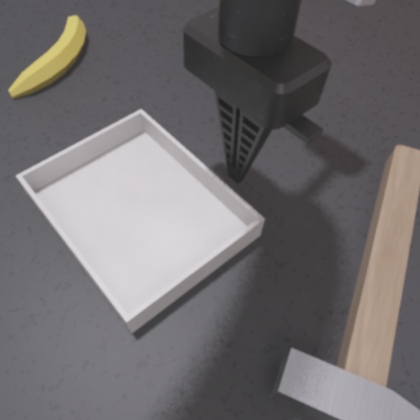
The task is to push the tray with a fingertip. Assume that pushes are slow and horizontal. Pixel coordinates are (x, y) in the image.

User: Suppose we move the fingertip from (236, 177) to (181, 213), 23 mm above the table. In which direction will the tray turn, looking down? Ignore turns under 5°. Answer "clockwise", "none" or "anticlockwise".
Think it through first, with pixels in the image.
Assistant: In the image, it goes mostly left.
The center of mass is at (138, 209). Projected to the push's height, it's at (135, 199).
The push's line passes below the center of mass.
Pushing left, below the center of mass, turns it clockwise.
Answer: clockwise
